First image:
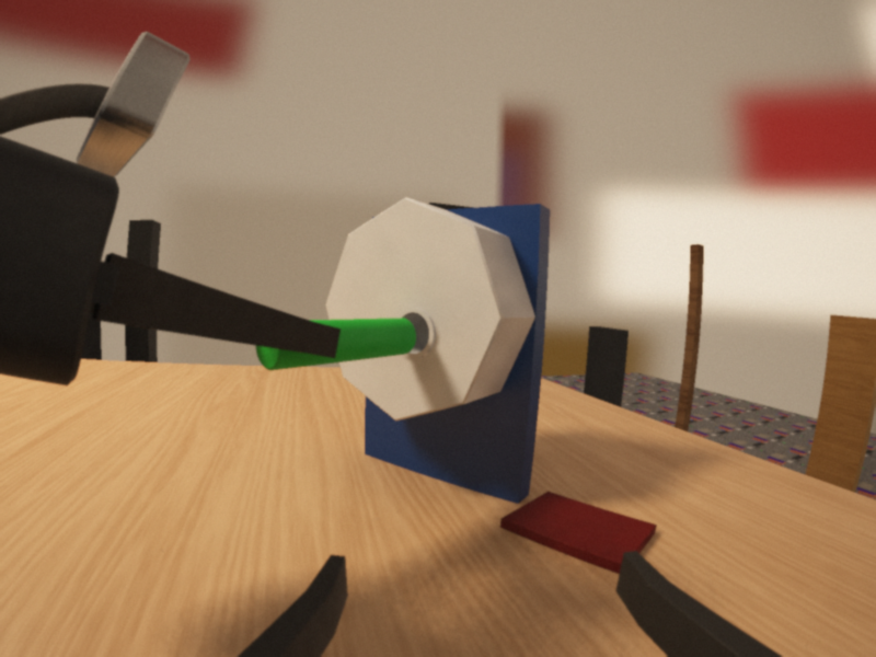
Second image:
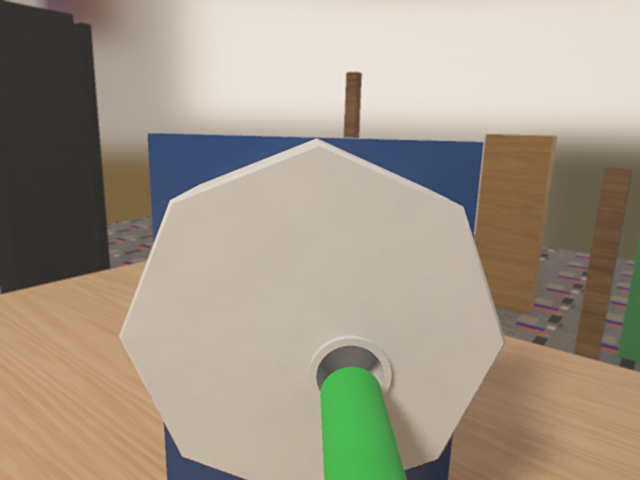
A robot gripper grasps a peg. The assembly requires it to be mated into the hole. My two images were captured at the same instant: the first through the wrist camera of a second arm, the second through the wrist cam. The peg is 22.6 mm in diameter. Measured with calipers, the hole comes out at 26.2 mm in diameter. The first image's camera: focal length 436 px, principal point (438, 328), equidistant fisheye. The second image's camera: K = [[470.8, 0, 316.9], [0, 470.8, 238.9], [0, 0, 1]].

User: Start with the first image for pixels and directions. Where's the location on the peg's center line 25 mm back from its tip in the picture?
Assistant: (375, 338)

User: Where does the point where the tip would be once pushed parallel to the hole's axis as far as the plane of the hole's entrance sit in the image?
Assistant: (411, 335)

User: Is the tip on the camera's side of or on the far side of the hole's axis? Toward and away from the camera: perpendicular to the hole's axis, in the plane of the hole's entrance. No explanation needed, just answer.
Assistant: far side

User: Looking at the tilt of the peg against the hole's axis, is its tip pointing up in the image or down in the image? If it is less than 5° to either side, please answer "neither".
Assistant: neither

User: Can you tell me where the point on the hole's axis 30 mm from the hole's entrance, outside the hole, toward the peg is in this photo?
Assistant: (380, 335)

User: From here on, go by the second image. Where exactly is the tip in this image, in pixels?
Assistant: (350, 393)

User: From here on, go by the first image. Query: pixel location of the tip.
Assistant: (402, 336)

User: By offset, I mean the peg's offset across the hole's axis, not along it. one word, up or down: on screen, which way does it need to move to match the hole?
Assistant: up

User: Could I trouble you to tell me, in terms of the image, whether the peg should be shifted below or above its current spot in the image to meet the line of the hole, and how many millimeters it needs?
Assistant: Above, 1.5 mm

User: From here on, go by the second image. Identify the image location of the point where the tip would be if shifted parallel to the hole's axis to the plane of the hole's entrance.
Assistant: (348, 380)

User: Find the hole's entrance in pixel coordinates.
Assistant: (349, 376)

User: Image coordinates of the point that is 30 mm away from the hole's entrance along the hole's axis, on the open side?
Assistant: (358, 424)

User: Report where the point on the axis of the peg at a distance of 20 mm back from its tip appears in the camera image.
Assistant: (356, 426)

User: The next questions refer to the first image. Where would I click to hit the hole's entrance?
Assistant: (412, 333)
